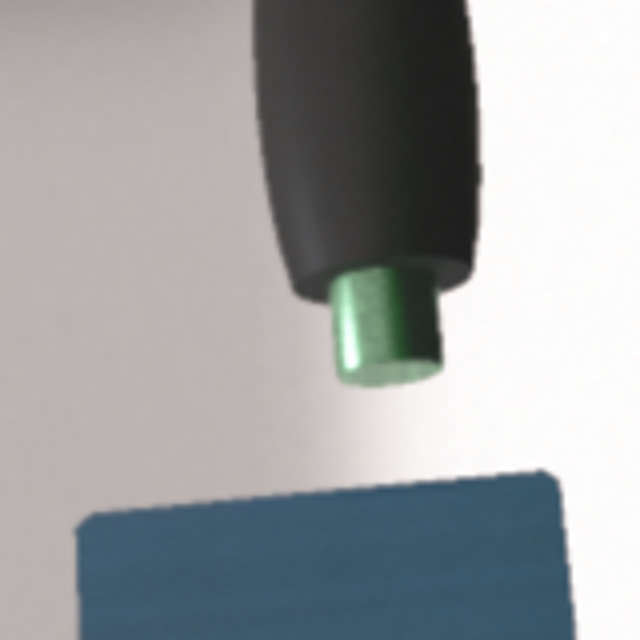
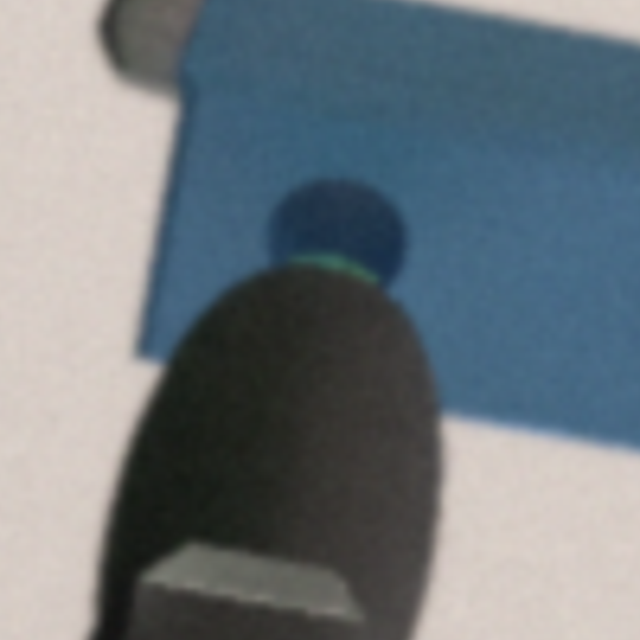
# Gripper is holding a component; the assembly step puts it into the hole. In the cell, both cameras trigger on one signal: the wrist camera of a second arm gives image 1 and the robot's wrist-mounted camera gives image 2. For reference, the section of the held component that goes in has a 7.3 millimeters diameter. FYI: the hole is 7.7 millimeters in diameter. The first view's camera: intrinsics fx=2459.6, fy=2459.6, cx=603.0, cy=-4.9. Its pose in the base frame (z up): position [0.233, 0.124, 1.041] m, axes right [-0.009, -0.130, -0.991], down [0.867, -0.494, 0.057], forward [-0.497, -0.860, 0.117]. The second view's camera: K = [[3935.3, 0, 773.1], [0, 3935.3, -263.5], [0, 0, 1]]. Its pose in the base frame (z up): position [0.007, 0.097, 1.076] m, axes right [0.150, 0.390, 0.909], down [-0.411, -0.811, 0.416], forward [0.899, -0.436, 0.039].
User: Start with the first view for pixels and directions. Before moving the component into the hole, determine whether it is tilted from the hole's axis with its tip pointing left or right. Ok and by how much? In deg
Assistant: 0 deg
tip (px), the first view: (391, 374)
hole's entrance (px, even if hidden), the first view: (402, 503)
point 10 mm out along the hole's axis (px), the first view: (389, 352)
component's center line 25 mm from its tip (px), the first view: (361, 21)
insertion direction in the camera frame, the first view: [0.11, 0.92, -0.36]
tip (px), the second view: (320, 315)
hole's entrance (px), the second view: (336, 243)
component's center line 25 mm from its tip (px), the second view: (265, 564)
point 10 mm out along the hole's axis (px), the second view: (317, 328)
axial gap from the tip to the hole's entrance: 8 mm
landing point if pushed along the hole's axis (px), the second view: (336, 243)
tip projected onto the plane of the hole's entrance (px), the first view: (402, 503)
